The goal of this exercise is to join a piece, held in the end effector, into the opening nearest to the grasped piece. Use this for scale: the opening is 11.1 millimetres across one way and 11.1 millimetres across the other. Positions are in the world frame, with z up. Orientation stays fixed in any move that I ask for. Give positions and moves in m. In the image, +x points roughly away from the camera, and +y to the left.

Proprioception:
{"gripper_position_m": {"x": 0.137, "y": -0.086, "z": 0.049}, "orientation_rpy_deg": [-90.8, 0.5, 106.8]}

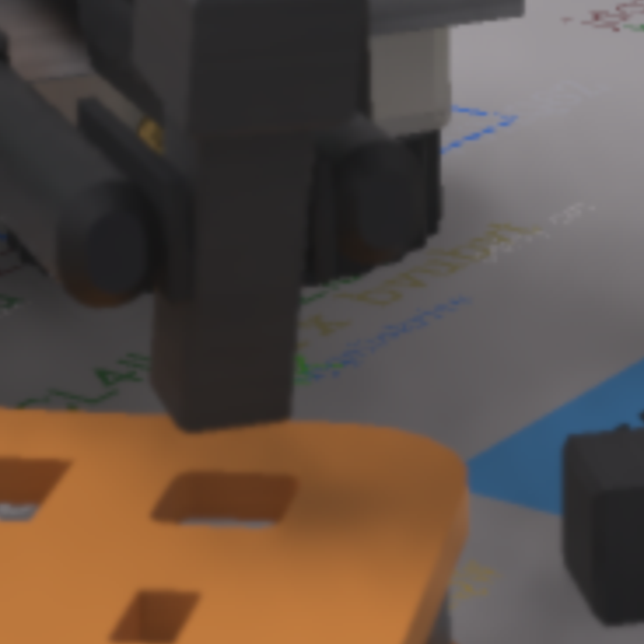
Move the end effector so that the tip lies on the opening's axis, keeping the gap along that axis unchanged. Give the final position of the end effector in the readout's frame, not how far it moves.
{"x": 0.138, "y": -0.086, "z": 0.049}
